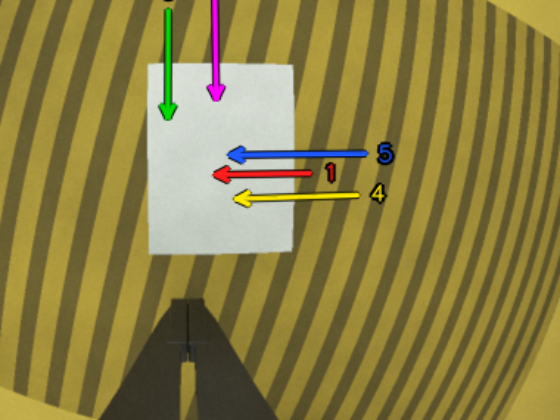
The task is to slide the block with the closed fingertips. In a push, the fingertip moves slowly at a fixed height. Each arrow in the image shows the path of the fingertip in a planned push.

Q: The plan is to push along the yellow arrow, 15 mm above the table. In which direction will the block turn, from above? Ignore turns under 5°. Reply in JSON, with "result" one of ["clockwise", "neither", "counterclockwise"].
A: {"result": "clockwise"}
